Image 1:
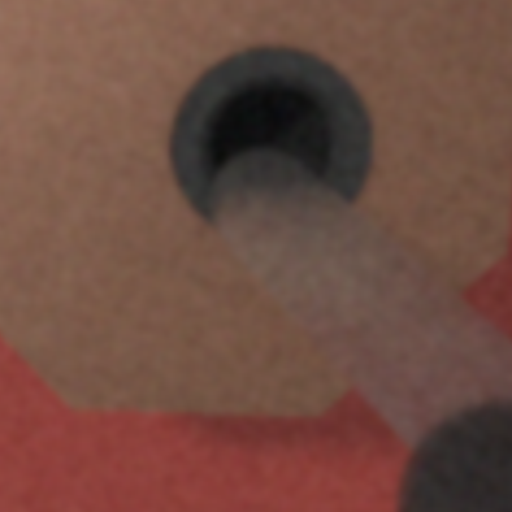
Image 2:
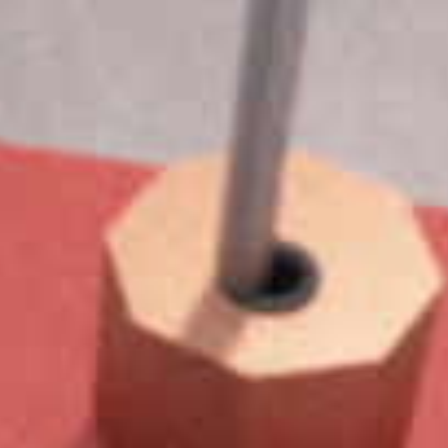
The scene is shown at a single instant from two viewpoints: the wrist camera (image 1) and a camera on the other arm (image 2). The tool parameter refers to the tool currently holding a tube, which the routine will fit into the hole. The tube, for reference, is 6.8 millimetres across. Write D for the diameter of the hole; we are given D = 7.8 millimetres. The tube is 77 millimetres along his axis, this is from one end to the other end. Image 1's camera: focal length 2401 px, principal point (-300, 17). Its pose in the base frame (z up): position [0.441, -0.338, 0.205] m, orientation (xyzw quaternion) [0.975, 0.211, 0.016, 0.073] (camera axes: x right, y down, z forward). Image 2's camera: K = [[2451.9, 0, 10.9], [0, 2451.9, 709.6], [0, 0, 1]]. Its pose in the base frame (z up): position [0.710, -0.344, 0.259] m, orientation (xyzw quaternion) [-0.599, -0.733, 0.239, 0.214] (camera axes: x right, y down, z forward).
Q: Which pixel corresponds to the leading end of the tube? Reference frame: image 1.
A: (262, 202)

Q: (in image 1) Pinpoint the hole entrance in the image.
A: (273, 147)

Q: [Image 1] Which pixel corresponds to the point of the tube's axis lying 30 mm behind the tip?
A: (401, 336)

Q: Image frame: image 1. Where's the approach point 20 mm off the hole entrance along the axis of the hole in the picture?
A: (360, 222)

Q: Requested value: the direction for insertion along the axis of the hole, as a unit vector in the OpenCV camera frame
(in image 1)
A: [0.00, -0.15, 0.99]

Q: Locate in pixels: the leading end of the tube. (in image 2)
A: (241, 271)

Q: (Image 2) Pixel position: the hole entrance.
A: (270, 271)

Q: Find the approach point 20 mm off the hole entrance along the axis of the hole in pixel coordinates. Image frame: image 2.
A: (289, 139)

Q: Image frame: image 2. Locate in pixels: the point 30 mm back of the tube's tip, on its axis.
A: (269, 67)

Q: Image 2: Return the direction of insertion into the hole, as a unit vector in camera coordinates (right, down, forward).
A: [-0.03, 0.61, 0.79]

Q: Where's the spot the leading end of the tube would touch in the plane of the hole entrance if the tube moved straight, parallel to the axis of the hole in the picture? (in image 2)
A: (241, 272)

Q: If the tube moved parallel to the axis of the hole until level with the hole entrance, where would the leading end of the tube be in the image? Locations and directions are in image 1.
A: (262, 201)

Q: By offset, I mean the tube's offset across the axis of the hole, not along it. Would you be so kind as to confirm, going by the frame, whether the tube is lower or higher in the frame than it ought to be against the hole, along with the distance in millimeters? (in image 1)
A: Lower, 3.4 mm

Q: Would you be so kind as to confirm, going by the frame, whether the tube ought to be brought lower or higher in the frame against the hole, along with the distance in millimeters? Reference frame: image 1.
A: Higher, 3.4 mm

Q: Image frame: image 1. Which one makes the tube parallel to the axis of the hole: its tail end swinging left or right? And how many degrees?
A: 0 degrees

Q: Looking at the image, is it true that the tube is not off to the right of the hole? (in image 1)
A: Yes

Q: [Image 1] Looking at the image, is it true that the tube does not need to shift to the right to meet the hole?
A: No
